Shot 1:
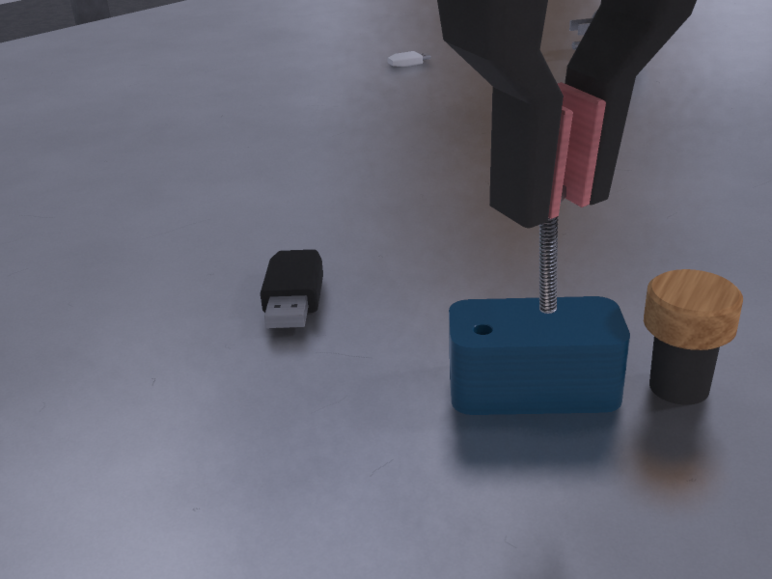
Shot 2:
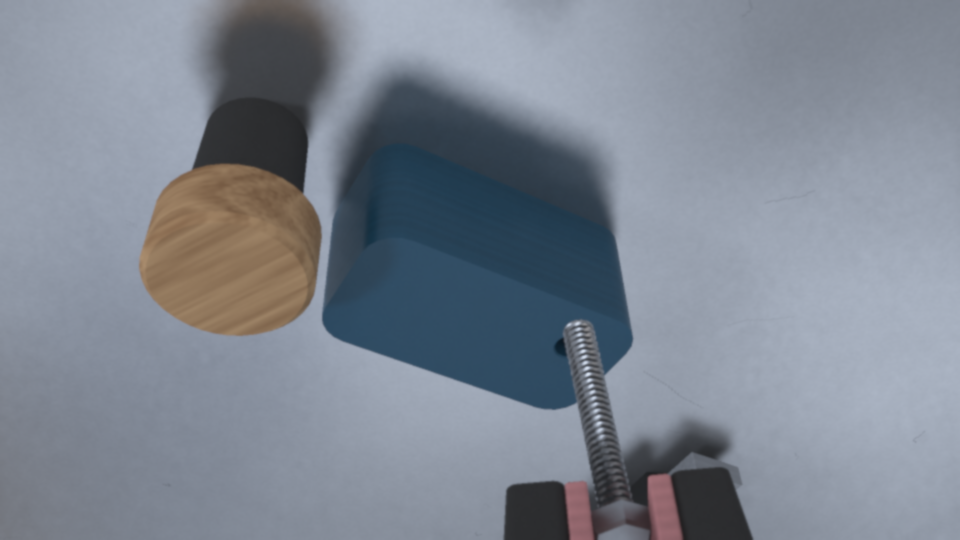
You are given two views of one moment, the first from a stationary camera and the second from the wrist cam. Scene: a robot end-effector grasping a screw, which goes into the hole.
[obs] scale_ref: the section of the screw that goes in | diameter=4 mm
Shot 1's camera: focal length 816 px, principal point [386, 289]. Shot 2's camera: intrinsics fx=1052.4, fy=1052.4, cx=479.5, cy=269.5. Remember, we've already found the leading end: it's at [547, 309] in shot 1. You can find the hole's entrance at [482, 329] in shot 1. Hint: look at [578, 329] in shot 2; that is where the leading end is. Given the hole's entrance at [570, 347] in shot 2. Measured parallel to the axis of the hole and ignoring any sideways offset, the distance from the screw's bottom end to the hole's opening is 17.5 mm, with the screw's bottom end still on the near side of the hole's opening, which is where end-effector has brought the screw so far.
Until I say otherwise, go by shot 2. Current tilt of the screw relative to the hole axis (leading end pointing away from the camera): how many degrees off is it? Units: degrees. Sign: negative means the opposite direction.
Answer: 0
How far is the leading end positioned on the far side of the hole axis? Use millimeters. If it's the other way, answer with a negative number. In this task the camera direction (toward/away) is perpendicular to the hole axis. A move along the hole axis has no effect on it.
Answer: -23.2
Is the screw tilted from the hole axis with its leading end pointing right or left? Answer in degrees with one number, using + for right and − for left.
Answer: -4
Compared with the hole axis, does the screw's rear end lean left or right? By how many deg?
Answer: right, 4°
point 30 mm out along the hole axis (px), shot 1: [484, 223]
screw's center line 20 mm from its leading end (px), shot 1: [548, 231]
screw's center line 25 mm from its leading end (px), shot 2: [613, 496]
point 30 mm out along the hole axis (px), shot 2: [590, 516]
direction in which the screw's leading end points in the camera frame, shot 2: [-0.09, -0.69, 0.72]
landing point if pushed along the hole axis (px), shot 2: [566, 236]
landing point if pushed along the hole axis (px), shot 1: [544, 371]
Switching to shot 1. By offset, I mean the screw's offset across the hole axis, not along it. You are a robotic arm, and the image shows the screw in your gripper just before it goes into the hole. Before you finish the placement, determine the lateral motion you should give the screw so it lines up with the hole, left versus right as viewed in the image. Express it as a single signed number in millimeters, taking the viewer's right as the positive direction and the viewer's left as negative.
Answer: -15.3 mm
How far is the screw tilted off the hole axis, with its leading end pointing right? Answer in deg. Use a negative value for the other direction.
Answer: 3
